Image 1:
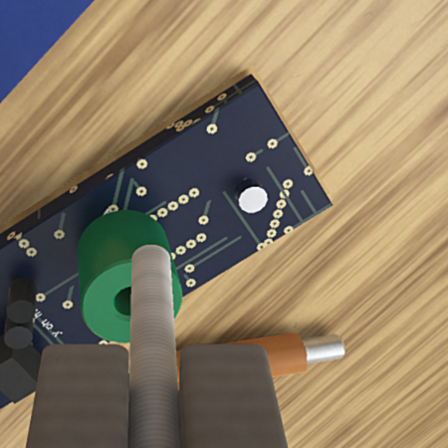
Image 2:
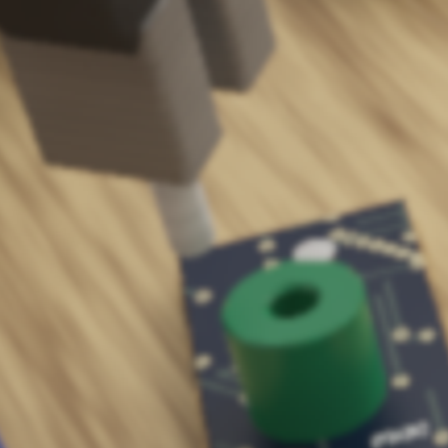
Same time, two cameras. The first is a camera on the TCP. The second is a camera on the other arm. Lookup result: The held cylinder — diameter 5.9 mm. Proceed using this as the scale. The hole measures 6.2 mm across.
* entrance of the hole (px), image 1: [132, 303]
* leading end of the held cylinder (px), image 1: [151, 259]
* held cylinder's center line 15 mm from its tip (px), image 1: [152, 340]
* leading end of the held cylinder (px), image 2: [192, 239]
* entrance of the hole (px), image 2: [291, 300]
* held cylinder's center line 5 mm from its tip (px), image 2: [183, 209]
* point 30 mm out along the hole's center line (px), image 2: [236, 92]
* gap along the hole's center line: 6.2 mm
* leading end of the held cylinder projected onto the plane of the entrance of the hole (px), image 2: [203, 279]
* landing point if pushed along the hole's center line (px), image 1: [145, 236]
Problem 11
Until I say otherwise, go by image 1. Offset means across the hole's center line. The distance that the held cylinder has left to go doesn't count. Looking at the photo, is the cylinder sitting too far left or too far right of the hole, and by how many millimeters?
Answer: Too far right, 4.4 mm
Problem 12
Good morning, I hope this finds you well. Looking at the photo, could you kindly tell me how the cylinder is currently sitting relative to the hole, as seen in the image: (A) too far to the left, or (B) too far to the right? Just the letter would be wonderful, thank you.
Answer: B
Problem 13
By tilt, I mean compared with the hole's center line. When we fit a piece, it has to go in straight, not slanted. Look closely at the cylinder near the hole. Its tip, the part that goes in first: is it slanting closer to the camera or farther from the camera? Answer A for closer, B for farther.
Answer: A
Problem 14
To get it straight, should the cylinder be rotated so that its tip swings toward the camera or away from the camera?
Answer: Away from the camera
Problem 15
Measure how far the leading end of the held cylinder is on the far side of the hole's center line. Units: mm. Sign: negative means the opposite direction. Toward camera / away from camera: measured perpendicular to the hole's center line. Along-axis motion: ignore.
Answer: -12.7
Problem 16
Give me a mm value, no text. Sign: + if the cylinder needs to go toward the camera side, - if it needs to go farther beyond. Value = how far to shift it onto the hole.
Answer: -12.7
